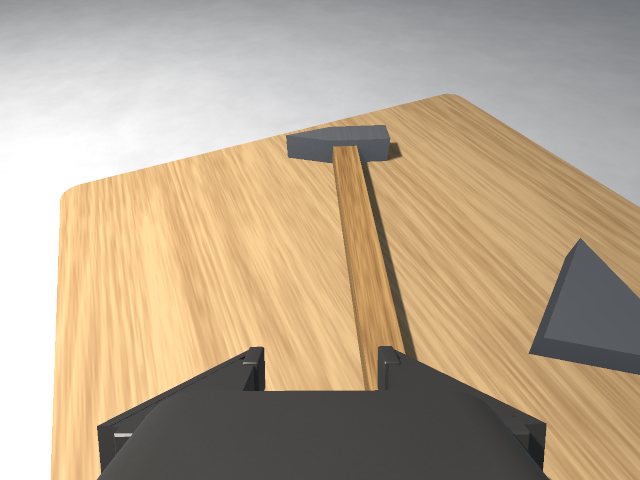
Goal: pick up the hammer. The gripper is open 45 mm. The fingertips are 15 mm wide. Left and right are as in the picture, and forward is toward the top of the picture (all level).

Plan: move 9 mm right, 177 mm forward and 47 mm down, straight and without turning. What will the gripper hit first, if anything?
The hammer
